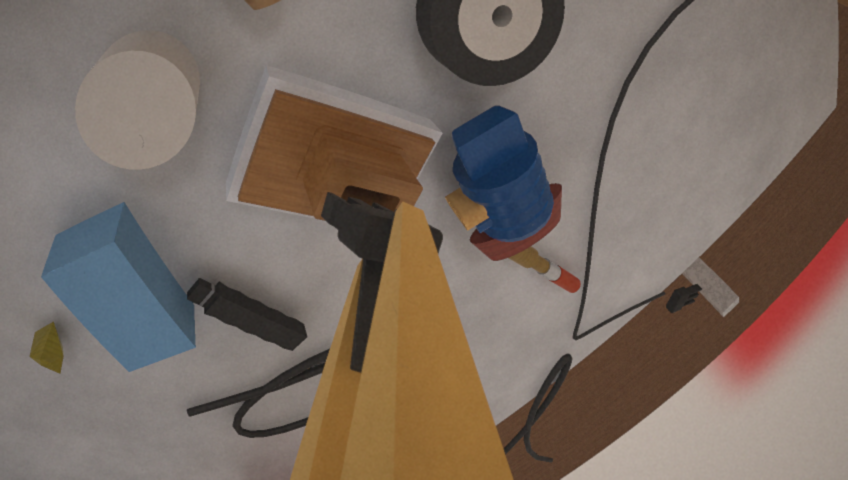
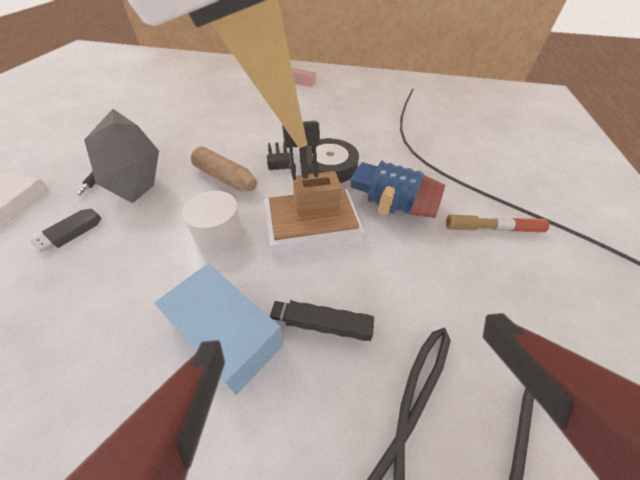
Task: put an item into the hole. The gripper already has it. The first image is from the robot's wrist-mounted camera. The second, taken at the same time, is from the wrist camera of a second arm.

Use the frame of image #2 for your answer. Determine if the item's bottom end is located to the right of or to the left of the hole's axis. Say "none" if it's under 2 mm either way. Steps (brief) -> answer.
Tip at (304, 177), hole at (316, 182)
Gap along the axis ≈ 6.3 mm
Pushed straight in, it lands at (305, 184)
Its miss has a component of 11.5 px left
Scale that way ≈ 1.4 px/mm
Offset = 11.5 / 1.4 = 8.2 mm
Answer: left
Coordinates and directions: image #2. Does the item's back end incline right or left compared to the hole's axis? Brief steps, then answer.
Tip at (304, 177)
10 mm back along its center line: (303, 162)
If it were straight, that would be at (304, 165)
The difference has a component of 1.0 px left
At about 1.49 px/mm, that's 1.0 / 1.49 = 0.7 mm
Its back end leans asin(0.7 / 10) = 4° that way, so its tip points right
Answer: left
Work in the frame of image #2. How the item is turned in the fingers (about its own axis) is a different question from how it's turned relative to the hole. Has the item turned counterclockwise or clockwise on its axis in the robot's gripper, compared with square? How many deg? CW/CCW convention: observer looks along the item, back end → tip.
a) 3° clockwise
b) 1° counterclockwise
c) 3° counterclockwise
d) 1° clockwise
a
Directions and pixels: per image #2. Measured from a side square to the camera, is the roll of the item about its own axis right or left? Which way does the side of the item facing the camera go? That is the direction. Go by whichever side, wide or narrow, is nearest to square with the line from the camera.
right
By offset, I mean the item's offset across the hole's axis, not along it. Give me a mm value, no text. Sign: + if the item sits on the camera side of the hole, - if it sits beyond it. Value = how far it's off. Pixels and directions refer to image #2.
2.3
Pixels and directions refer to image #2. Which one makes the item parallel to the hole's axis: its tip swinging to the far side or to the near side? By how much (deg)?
20° to the far side
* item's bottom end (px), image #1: (349, 209)
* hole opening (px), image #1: (369, 202)
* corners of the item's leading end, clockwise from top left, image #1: (327, 191), (378, 203), (371, 226), (320, 216)
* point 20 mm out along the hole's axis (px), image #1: (388, 239)
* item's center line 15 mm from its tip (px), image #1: (369, 222)
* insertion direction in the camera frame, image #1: [-0.36, -0.61, 0.71]
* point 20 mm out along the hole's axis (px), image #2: (316, 158)
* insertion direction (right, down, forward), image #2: [-0.02, 0.64, 0.77]
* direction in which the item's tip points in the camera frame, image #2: [0.05, 0.87, 0.50]
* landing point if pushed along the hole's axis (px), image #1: (345, 198)
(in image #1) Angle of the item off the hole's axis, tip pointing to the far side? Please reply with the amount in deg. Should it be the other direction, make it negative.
15
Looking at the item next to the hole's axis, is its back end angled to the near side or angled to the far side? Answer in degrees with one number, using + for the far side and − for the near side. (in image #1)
-15
